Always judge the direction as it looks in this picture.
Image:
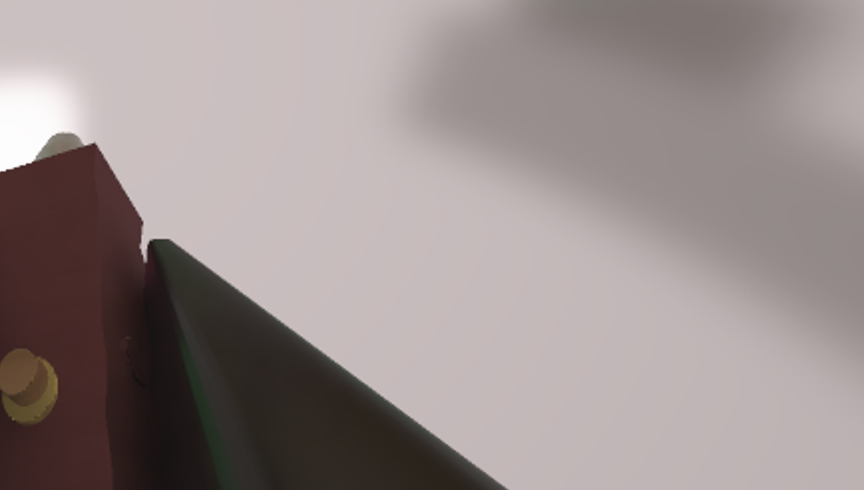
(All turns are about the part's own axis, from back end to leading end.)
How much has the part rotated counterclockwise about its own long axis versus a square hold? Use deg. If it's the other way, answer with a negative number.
24
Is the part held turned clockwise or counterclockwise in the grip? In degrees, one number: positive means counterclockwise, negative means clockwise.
24
